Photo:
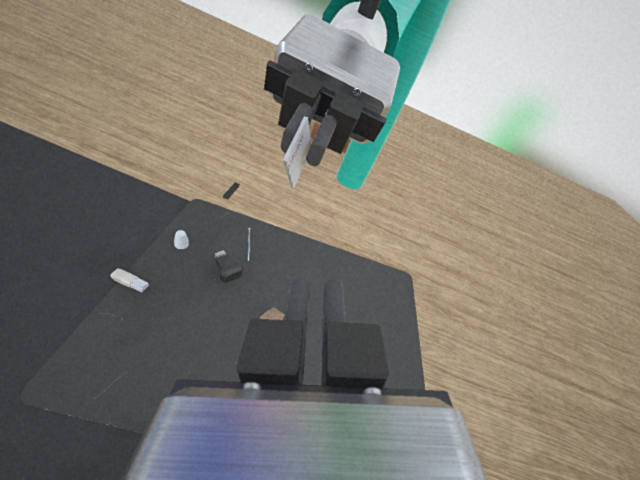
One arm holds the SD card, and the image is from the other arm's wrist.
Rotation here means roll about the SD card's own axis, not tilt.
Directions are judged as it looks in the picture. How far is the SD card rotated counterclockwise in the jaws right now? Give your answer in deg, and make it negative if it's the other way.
19
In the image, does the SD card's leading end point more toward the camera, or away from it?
toward
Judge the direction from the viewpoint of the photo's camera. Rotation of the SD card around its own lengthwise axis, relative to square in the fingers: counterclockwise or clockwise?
counterclockwise
